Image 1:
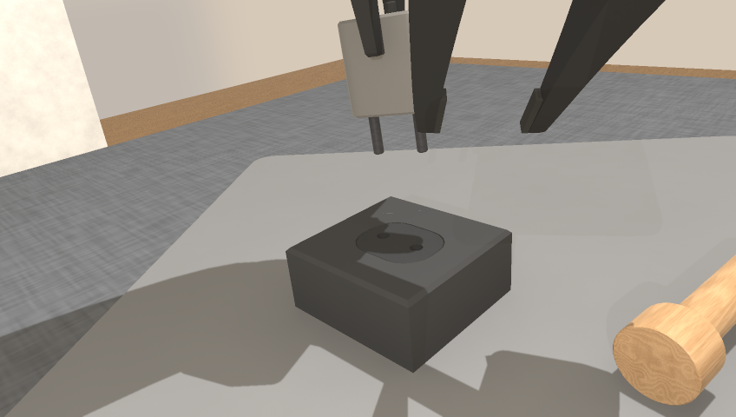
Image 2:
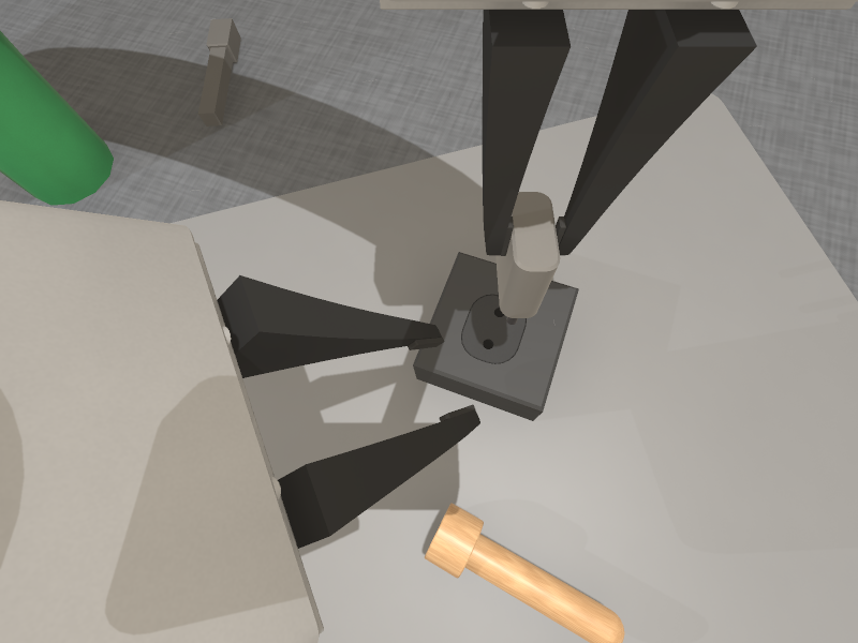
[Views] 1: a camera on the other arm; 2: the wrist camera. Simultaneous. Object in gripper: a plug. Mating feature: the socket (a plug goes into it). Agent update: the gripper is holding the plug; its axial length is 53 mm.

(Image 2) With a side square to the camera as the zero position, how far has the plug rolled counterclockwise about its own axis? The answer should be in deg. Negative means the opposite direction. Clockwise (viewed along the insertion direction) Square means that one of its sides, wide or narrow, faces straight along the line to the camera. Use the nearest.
+20.0

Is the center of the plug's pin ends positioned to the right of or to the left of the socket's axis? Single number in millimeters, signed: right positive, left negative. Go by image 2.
+4.1

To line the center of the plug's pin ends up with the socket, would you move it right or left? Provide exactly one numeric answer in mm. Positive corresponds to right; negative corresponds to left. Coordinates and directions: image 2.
-4.1

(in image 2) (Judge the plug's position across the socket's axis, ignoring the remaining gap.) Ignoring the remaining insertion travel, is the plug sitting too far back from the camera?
No.

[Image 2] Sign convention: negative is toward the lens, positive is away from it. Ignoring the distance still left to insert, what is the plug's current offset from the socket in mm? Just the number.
-0.9

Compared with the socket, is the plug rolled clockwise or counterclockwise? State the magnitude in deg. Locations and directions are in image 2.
Counterclockwise, 21.0°

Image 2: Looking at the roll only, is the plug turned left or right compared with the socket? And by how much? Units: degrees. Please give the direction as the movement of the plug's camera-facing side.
Right, 21.0°

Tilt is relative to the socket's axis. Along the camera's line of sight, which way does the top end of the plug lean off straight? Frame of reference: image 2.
Away from the camera

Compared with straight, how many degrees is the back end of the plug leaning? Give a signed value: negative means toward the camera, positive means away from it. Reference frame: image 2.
+5.5°

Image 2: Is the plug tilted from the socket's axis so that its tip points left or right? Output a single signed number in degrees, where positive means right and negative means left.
-1.0

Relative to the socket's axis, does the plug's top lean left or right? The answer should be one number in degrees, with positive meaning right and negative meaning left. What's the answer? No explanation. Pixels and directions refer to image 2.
+1.0
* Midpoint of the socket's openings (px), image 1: [399, 241]
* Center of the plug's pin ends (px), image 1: [400, 152]
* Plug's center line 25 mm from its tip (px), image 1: [391, 90]
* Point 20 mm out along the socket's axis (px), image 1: [396, 199]
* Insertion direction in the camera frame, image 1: [0.09, 0.91, 0.41]
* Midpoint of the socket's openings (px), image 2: [493, 328]
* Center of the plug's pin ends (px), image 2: [509, 301]
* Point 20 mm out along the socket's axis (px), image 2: [497, 313]
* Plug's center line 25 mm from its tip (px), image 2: [519, 271]
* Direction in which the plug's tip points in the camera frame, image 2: [0.00, 0.44, 0.90]
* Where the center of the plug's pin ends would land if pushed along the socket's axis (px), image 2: [501, 331]
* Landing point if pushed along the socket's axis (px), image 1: [406, 238]

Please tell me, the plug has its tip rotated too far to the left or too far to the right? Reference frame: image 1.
Too far to the right.

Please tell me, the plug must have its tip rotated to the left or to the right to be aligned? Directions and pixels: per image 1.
To the left.
